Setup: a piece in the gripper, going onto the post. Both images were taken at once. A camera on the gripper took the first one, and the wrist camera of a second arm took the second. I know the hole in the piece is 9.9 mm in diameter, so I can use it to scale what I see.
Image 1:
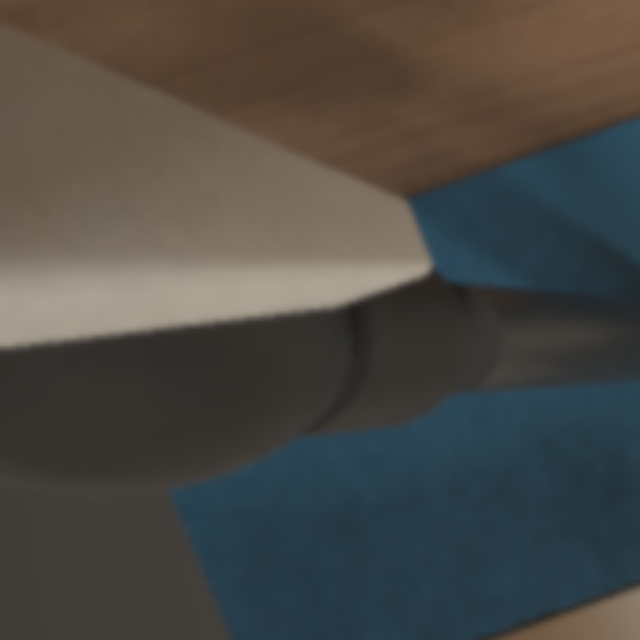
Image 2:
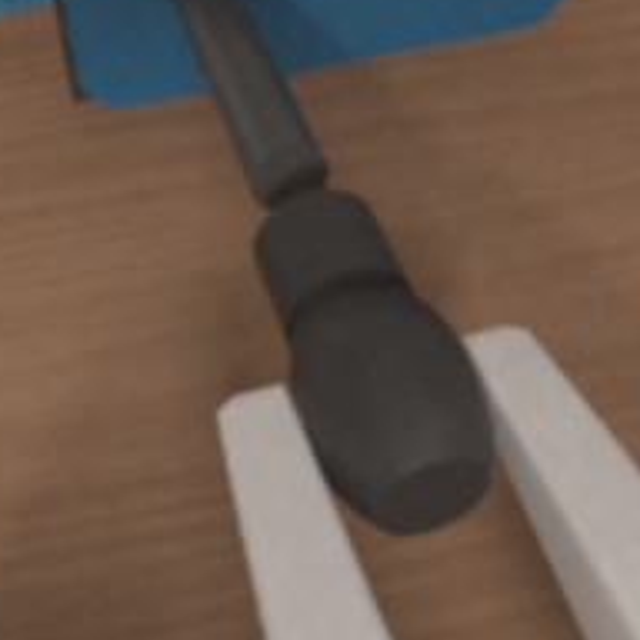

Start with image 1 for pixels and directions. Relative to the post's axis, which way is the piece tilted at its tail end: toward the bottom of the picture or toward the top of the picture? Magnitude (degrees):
0°
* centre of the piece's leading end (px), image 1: (376, 337)
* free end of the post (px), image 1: (443, 338)
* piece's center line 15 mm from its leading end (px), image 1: (232, 336)
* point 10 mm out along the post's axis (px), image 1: (369, 337)
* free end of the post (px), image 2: (289, 178)
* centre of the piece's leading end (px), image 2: (313, 237)
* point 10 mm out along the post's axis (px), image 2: (317, 238)
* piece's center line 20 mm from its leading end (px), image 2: (378, 378)
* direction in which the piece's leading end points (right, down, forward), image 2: [-0.30, -0.65, 0.70]
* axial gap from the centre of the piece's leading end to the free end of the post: 10 mm
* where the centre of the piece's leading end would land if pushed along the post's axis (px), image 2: (287, 179)
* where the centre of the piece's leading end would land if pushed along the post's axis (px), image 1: (447, 337)
